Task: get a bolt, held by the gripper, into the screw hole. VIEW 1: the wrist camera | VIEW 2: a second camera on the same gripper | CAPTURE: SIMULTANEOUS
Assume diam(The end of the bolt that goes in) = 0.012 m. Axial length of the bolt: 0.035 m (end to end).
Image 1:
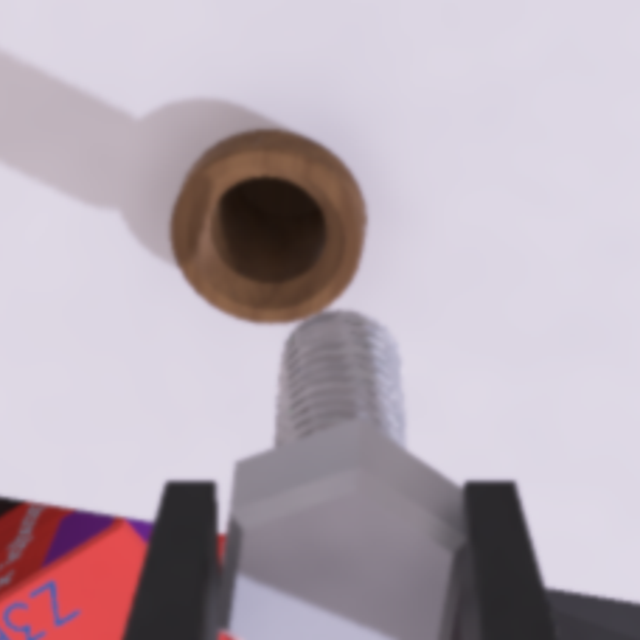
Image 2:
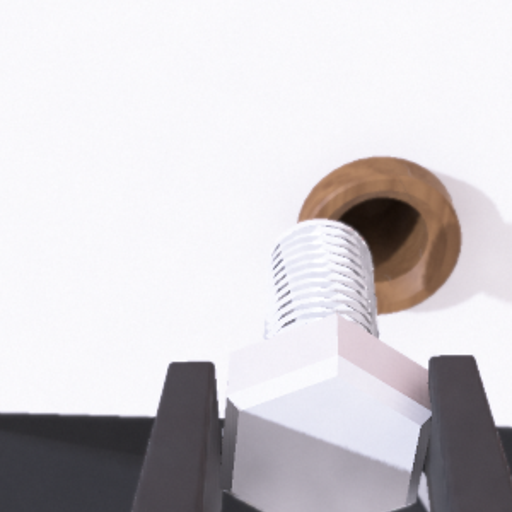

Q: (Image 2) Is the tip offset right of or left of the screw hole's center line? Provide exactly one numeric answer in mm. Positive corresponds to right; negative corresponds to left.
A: -7.4
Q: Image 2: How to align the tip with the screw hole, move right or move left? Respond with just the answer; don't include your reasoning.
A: right
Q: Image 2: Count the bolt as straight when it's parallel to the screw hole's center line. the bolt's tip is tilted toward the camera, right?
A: no
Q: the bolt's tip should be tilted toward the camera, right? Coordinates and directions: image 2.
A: yes
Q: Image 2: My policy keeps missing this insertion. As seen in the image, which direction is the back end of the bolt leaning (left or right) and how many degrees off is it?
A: Left, 5 degrees
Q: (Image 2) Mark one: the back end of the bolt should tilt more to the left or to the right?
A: right
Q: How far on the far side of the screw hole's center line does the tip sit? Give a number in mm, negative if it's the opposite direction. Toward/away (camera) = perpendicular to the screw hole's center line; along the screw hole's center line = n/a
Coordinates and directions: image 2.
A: -8.0
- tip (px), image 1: x=340, y=360
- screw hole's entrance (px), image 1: x=265, y=238
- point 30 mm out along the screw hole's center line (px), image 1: x=222, y=388
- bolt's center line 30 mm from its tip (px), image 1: x=340, y=553
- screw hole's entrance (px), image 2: x=381, y=249
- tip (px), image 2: x=319, y=263
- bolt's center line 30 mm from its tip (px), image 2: x=323, y=426
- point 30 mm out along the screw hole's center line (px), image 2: x=419, y=396
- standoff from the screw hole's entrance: 12.7 mm
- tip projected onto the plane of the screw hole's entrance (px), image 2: x=309, y=207
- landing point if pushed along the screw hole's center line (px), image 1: x=350, y=299
